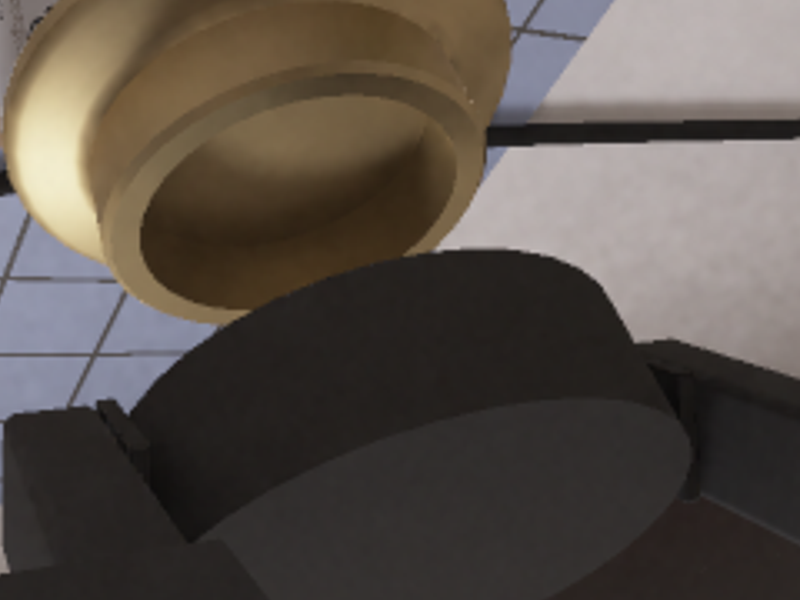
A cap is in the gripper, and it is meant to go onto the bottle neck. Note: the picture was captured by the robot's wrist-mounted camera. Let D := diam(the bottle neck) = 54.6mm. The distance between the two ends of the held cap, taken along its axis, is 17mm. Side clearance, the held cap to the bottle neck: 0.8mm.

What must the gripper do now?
It's lined up and straight, so push it straight on.
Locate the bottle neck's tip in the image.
[302, 212]
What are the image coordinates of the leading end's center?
[371, 411]
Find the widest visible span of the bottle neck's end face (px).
387 px
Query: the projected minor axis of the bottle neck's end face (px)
227 px
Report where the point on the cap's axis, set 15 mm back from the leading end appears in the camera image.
[416, 540]
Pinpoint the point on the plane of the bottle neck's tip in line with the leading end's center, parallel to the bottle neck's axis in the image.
[301, 212]
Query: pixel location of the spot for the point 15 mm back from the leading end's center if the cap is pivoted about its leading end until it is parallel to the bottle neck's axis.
[416, 540]
